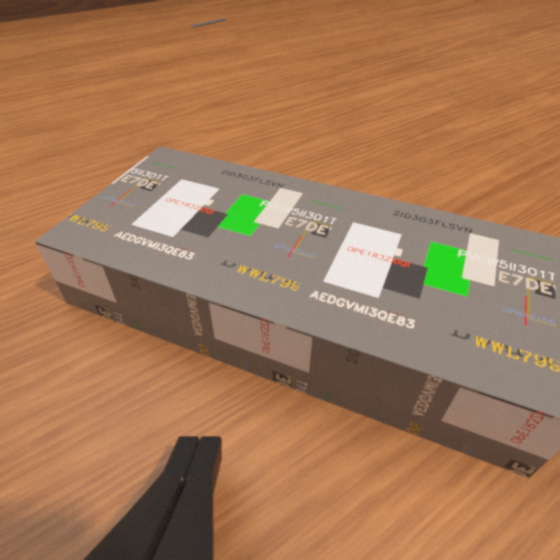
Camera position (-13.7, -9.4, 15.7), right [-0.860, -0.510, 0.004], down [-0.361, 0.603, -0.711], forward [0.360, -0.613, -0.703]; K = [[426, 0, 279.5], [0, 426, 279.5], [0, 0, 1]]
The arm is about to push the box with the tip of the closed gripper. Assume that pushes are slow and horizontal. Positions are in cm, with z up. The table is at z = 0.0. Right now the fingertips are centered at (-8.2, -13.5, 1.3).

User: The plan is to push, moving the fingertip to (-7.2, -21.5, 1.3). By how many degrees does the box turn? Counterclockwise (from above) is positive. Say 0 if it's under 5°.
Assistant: 0

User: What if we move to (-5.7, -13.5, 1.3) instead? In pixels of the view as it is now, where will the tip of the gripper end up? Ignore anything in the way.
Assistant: (146, 413)

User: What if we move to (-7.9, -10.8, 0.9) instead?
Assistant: (141, 518)

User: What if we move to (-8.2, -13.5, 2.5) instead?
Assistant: (195, 431)

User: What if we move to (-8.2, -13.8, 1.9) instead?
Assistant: (204, 431)

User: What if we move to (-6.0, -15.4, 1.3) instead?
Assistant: (188, 376)
